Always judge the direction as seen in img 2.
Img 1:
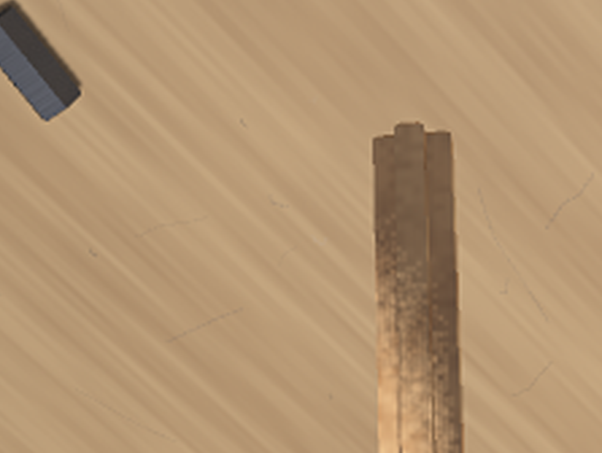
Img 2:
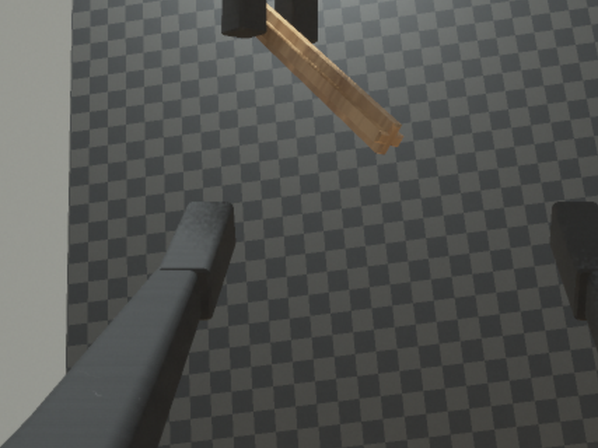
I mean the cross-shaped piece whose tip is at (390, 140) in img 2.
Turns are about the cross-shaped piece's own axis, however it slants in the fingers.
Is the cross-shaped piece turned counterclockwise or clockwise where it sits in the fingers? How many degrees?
7° clockwise
